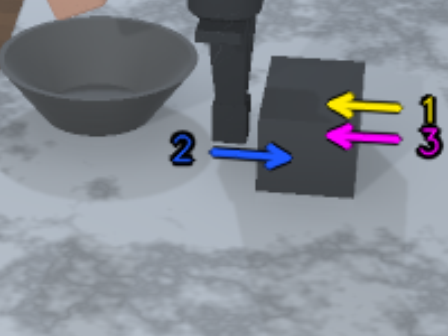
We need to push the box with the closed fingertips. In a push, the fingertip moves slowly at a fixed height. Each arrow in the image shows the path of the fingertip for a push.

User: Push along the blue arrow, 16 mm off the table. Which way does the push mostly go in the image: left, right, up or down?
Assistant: right

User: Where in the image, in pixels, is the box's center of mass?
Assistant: (311, 125)

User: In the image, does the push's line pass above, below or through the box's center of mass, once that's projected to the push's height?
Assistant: Below it

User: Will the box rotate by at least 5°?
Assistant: Yes.
